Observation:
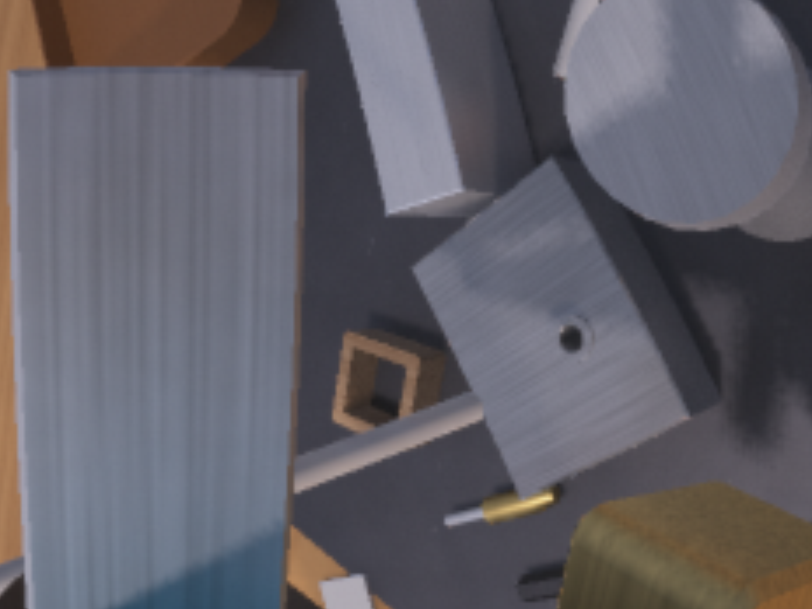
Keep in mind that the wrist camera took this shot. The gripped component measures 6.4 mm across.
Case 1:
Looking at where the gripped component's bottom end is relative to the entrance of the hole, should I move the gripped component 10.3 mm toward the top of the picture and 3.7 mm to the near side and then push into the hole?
No. Swing the gripped component's tail end 6 deg toward the top of the picture and 21 deg to the near side, pivoting on its tip. Then make that move, and slide it straight in.

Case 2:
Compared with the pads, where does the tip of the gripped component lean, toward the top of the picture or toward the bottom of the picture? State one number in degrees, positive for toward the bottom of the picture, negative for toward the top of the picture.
-13

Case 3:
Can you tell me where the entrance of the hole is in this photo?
x=570, y=338

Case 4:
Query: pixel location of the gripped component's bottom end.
x=474, y=406

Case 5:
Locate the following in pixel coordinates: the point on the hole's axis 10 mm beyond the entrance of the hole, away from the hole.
x=552, y=342

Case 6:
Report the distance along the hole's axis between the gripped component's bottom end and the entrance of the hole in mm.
44.8 mm

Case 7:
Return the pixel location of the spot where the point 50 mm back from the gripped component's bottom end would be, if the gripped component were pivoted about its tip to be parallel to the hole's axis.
x=315, y=447

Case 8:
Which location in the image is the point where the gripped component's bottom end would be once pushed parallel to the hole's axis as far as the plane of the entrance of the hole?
x=567, y=382
